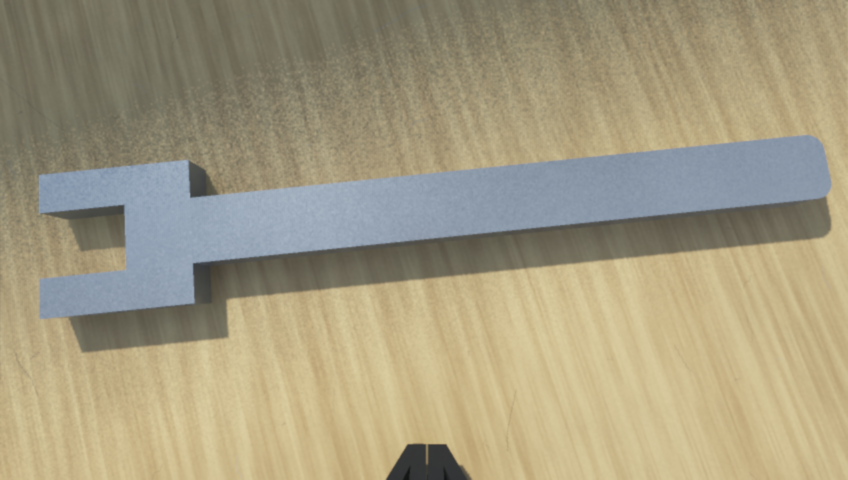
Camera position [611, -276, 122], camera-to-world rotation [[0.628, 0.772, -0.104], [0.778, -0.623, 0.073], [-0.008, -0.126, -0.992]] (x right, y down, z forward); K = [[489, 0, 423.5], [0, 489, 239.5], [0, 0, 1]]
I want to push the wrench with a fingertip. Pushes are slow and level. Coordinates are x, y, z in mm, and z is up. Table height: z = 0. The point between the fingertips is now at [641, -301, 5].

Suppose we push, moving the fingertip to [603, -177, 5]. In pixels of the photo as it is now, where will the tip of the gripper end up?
[712, 30]

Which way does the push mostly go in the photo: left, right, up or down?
up

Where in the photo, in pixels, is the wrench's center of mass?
[399, 212]

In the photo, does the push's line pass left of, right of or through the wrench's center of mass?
Right of it

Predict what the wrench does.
It slides, and turns counterclockwise by about 25° (seen from above).
